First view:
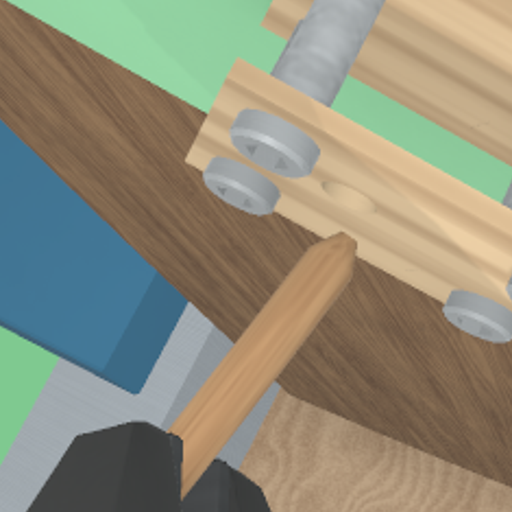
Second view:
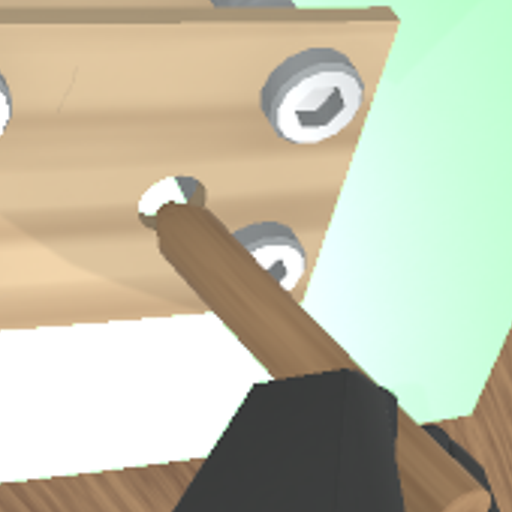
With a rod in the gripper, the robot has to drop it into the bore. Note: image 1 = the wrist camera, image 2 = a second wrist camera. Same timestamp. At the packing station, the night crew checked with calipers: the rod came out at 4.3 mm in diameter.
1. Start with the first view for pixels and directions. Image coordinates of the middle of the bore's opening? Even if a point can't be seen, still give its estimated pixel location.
[349, 197]

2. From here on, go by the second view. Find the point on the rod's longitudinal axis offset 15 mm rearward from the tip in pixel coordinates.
[292, 347]

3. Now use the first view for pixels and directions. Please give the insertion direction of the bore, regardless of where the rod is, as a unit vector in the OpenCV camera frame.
[0.45, -0.82, 0.35]

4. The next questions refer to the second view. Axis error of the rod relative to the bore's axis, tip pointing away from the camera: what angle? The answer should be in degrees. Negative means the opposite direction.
0

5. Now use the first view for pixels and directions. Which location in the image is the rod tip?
[349, 237]

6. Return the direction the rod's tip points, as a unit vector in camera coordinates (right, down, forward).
[0.60, -0.76, 0.24]

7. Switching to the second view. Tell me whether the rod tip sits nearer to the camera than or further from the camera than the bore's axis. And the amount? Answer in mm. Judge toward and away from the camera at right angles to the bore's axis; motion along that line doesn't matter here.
2.2 mm nearer

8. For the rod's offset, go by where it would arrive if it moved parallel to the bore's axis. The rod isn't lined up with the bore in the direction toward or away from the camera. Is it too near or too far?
Too near

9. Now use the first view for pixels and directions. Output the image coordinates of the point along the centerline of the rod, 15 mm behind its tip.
[236, 385]

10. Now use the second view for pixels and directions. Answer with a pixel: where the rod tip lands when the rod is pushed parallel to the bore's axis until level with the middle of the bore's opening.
[154, 187]

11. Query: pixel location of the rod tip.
[166, 211]

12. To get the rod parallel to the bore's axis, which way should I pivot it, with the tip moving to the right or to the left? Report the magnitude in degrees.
11° right

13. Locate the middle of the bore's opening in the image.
[172, 203]

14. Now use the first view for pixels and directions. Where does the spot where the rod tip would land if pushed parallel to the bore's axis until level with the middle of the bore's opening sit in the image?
[362, 211]

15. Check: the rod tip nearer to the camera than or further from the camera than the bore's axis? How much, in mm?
1.8 mm further
